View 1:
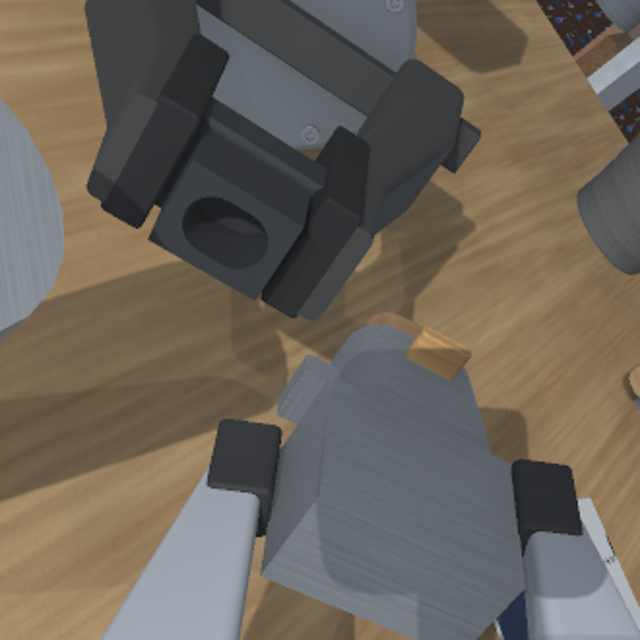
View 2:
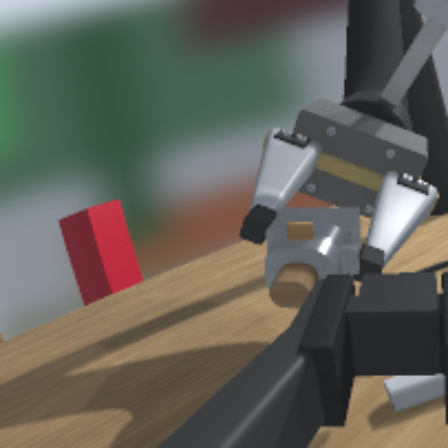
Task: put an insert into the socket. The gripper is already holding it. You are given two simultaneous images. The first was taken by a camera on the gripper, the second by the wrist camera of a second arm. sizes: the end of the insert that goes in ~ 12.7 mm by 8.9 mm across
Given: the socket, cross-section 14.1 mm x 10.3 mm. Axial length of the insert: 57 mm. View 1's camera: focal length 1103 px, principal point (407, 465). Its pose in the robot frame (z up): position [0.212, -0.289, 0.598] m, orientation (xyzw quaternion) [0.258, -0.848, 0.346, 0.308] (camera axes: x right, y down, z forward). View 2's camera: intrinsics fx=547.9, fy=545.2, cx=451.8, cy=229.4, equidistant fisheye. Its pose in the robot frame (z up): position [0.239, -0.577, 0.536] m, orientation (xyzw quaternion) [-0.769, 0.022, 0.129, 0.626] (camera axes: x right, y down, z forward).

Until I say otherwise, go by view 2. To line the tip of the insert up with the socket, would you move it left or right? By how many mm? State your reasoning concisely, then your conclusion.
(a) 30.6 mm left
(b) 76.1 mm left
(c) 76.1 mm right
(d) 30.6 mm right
Tip at (289, 295), socket at (401, 298)
Gap along the axis ≈ 2.3 mm
Pushed straight in, it lands at (287, 298)
Its miss has a component of 109.1 px left
Scale that way ≈ 3.57 px/mm
Offset = 109.1 / 3.57 = 30.6 mm
So: d
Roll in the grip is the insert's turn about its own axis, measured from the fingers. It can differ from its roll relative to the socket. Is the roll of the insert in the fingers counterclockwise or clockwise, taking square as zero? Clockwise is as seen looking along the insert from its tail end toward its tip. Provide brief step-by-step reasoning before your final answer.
Across its tip, its midline runs from (269, 294) to (309, 295)
Square in the fingers, that would run from (270, 288) to (308, 302)
So it's rolled about 21° clockwise
So: Clockwise
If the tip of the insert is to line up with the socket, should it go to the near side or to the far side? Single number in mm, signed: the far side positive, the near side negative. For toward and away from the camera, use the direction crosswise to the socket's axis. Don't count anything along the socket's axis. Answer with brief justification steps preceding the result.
View 2: tip at (289, 295), socket at (401, 298)
View 1: tip at (396, 339), socket at (225, 233)
Let g be the gap along the axis, d the offset away from view 2's camera, and s the offset to the right in view 2
s ≈ -30.6 mm
In view 2 it looks -3.2 mm out along the axis: 0.49 g - 0.85 d - 0.18 s = -3.2
In view 1 it looks 6.8 mm out along the axis: 0.45 g + 0.88 d + 0.14 s = 6.8
Solving: g = 2.2 mm, d = 11.5 mm
So: -11.5
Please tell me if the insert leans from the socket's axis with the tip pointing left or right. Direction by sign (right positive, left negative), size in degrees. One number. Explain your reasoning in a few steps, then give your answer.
Tip at (289, 295)
50 mm back along its center line: (318, 233)
If it were straight, that would be at (322, 230)
The difference has a component of 2.2 px left
At about 2.68 px/mm, that's 2.2 / 2.68 = 0.8 mm
Its tail end leans asin(0.8 / 50) = 1° that way, so its tip points right
So: 1
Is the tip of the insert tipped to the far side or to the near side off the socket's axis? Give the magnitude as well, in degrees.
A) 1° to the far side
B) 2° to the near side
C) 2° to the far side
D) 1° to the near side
B
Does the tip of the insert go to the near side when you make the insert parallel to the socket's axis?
No
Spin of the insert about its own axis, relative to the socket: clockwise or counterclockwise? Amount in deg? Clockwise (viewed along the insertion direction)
Counterclockwise, 3°
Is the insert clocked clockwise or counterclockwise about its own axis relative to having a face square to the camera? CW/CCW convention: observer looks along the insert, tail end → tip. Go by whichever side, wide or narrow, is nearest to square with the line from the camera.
Clockwise
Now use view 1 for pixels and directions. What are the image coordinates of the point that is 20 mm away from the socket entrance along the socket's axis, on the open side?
(206, 293)
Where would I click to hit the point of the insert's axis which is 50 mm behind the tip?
(394, 544)
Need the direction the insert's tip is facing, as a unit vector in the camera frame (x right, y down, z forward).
[0.00, -0.63, 0.78]
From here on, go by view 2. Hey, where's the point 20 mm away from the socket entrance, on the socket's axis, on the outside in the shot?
(405, 267)
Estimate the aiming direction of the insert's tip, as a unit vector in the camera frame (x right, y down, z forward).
[0.05, 0.35, -0.94]
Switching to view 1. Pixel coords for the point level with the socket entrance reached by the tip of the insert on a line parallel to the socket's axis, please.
(397, 332)
